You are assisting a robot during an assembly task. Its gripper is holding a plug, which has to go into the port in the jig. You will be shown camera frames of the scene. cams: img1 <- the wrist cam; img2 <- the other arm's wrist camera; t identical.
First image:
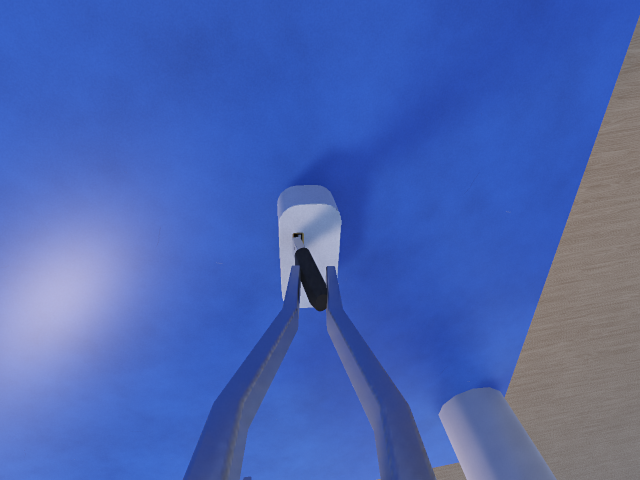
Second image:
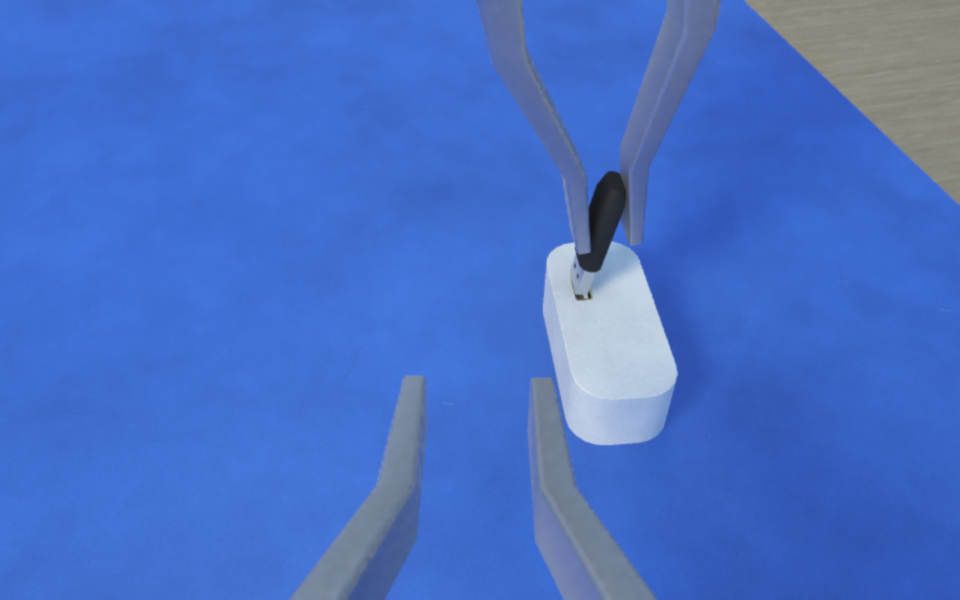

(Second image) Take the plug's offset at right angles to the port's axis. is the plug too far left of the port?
yes
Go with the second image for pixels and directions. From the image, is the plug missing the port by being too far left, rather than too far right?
Yes
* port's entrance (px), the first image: (298, 243)
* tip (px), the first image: (296, 245)
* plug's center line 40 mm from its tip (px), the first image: (318, 294)
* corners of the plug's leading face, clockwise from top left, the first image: (292, 237), (300, 236), (300, 253), (292, 255)
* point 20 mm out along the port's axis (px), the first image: (301, 264)
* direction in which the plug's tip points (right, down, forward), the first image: [-0.30, -0.54, 0.79]
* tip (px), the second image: (578, 283)
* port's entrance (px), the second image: (581, 286)
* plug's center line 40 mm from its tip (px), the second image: (611, 194)
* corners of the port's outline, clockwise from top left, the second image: (571, 275), (585, 274), (591, 298), (577, 299)
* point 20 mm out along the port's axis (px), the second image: (586, 243)
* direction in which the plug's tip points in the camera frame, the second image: [-0.18, 0.69, 0.70]
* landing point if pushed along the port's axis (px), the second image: (577, 287)
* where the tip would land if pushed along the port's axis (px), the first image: (295, 243)
